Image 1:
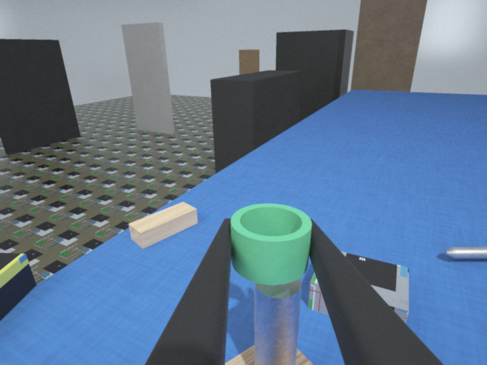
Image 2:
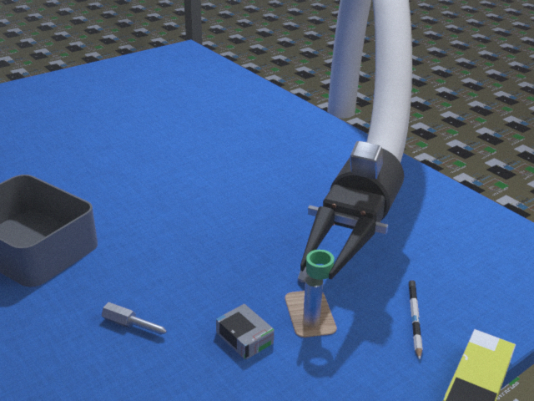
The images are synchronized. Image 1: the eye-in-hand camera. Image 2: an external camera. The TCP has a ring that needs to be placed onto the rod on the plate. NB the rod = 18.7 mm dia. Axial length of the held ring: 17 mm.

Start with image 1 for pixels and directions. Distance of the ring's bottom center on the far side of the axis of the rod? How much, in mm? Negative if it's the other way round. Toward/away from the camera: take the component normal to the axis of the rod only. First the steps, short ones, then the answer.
Image 1: bottom at (269, 260), rod at (277, 280)
Image 2: bottom at (319, 270), rod at (314, 281)
Let g be the gap along the axis, d the offset away from image 1's camera, and s the offset to the right in image 1
s ≈ -3.4 mm
In image 1 it looks 7.0 mm out along the axis: 0.76 g + 0.65 d + 0.01 s = 7.0
In image 2 it looks 11.0 mm out along the axis: 0.77 g - 0.58 d + 0.26 s = 11.0
Solving: g = 12.5 mm, d = -3.8 mm
So: -3.8
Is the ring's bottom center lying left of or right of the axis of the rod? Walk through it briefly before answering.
Bottom at (269, 260), rod at (277, 280)
Gap along the axis ≈ 12.5 mm
Pushed straight on, it lands at (268, 287)
Its miss has a component of 8.8 px left
Scale that way ≈ 2.57 px/mm
Offset = 8.8 / 2.57 = 3.4 mm
So: left
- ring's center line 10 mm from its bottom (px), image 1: (270, 237)
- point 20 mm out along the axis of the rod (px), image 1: (279, 238)
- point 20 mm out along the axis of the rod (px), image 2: (315, 266)
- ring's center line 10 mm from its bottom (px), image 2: (320, 263)
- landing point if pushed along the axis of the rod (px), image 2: (318, 280)
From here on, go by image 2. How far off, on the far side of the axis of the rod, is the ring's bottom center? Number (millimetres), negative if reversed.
+2.1
